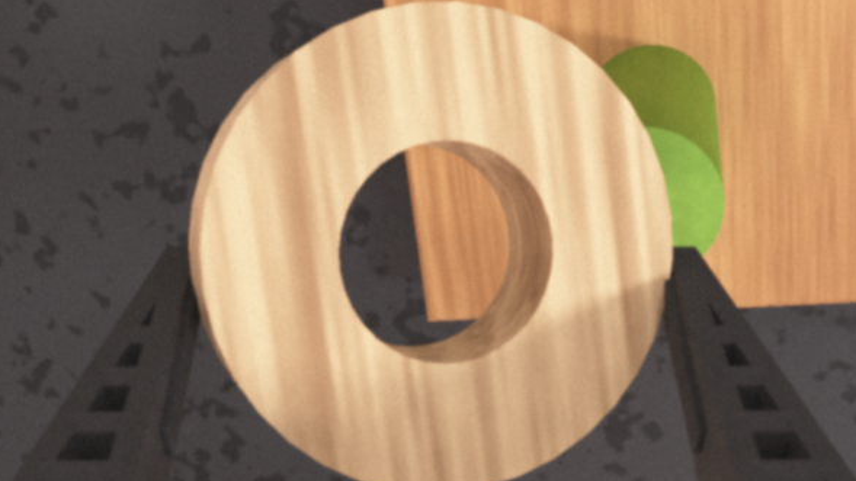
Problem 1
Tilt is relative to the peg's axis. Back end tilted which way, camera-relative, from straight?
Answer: Toward the camera.
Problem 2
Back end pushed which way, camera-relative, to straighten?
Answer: Away from the camera.
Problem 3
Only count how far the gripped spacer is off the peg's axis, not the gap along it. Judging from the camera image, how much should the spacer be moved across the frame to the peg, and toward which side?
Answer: 27.3 mm toward the right
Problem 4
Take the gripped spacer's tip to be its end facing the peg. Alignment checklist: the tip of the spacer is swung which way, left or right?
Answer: left
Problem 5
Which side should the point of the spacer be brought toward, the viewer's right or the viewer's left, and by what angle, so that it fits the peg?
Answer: The viewer's right, 20°
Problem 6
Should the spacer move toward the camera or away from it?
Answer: toward
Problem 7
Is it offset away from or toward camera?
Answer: Away
